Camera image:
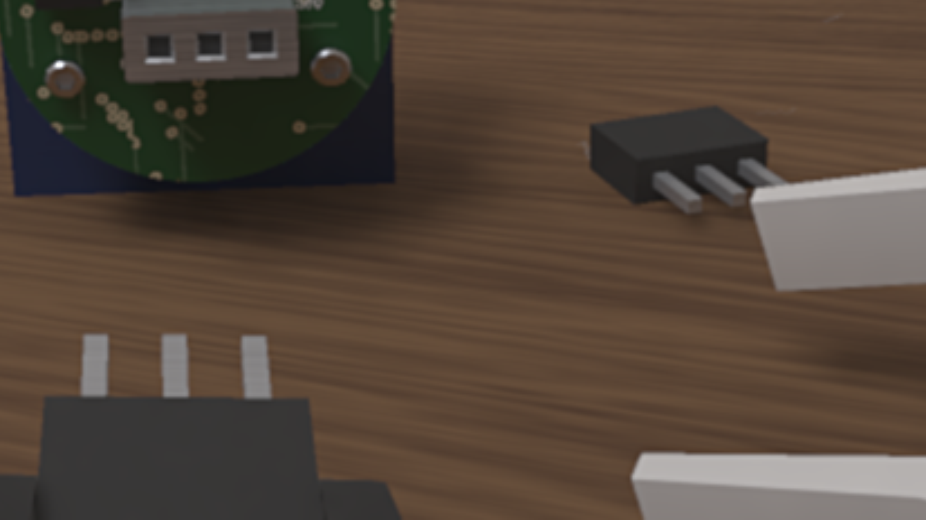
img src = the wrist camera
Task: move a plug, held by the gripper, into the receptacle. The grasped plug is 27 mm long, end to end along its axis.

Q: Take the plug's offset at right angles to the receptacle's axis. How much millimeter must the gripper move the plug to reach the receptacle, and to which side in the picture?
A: 6 mm to the right
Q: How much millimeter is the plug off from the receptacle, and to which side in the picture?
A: 6 mm to the left
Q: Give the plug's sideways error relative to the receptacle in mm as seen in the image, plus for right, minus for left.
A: -6 mm
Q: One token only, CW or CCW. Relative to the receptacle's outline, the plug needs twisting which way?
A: CCW
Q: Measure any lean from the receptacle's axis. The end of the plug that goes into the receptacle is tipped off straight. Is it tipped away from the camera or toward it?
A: toward
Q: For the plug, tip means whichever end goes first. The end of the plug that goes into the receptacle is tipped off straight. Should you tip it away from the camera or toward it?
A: away
